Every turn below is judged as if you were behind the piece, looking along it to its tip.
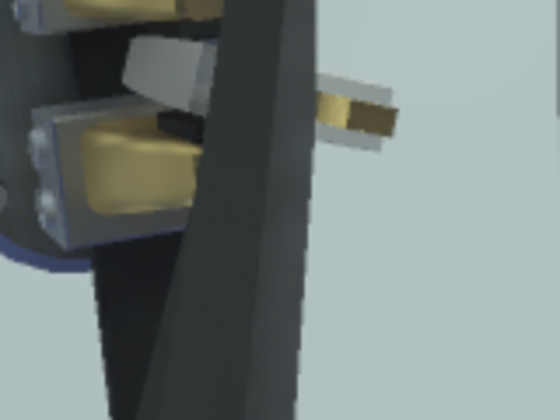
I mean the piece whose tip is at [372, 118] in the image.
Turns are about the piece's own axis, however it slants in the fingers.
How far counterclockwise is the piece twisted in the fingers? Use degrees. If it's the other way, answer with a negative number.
20
